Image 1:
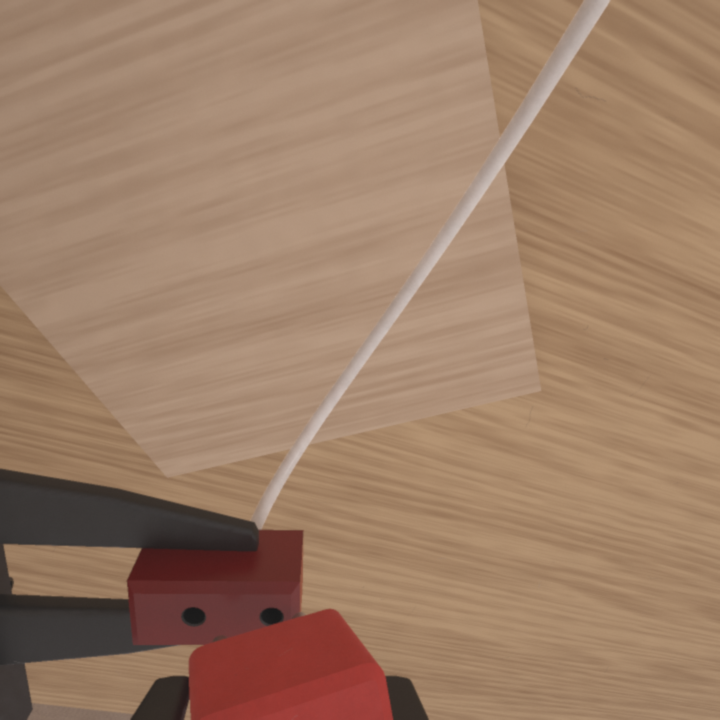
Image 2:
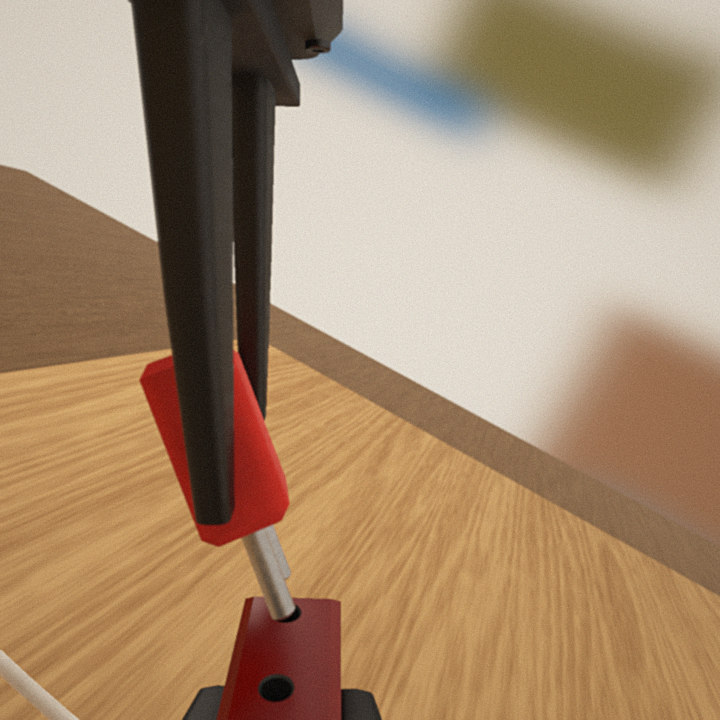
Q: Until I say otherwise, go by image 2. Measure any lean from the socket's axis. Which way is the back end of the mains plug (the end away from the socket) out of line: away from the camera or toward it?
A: Away from the camera
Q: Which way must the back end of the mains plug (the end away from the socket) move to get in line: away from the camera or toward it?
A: Toward it
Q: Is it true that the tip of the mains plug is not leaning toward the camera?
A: No
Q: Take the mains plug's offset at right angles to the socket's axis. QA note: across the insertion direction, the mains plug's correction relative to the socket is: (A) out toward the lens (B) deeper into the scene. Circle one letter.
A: A
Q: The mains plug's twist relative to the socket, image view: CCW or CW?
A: CCW
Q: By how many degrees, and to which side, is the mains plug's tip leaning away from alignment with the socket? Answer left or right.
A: 22 degrees, right
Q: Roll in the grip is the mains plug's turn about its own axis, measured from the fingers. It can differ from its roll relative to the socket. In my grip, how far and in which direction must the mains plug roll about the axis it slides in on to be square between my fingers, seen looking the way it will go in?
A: 12° clockwise
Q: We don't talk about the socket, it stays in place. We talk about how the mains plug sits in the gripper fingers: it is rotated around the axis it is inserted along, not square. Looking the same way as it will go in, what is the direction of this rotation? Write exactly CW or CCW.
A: CCW
